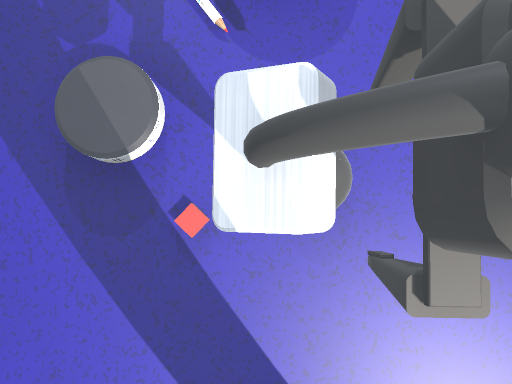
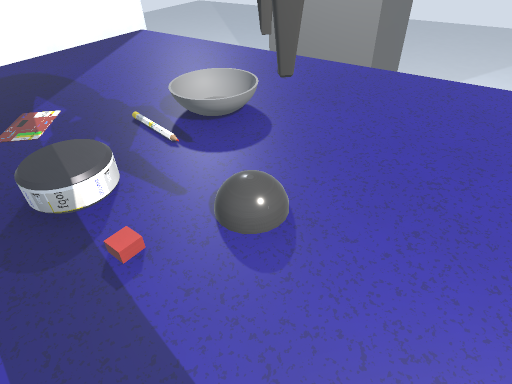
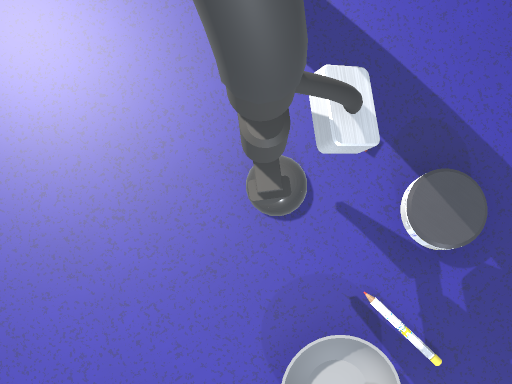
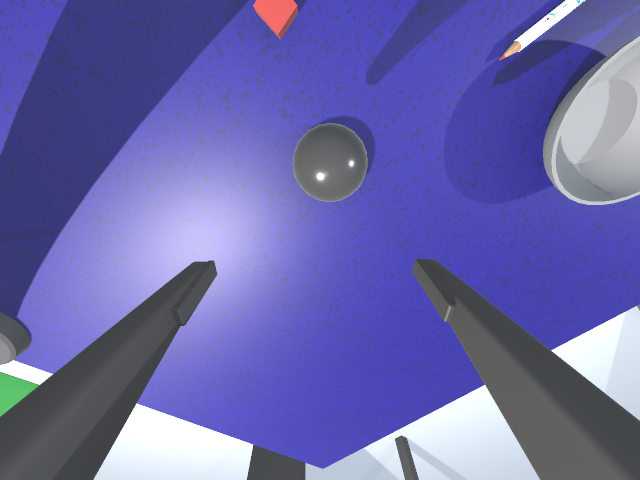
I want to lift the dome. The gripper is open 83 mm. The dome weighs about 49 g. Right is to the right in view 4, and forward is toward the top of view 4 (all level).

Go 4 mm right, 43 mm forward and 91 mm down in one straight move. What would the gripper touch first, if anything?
Nothing
